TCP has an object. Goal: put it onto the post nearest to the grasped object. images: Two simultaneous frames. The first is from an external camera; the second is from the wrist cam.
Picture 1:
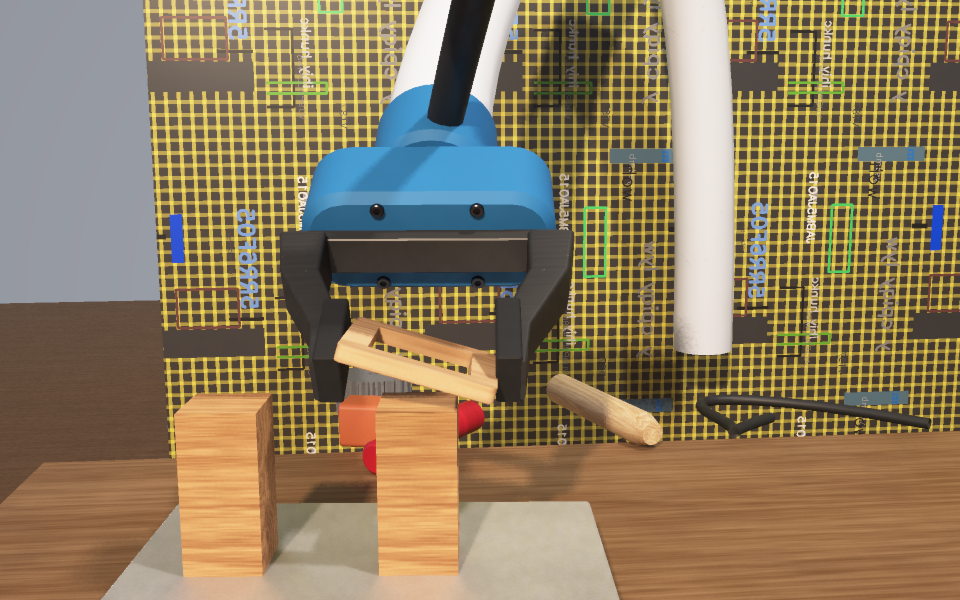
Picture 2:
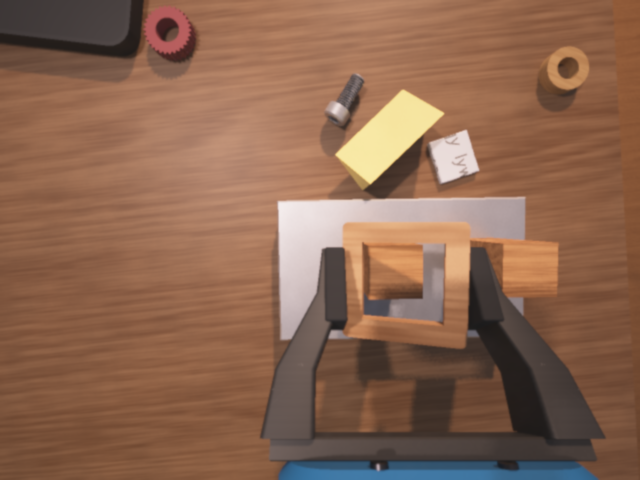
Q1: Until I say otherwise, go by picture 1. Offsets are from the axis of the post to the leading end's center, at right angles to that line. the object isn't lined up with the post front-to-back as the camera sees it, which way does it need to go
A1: forward, toward the camera
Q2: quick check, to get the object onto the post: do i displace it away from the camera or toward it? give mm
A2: toward the camera, 2 mm
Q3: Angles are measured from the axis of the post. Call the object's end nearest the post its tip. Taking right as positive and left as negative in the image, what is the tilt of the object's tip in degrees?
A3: -16°
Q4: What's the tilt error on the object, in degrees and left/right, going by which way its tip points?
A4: 16° left
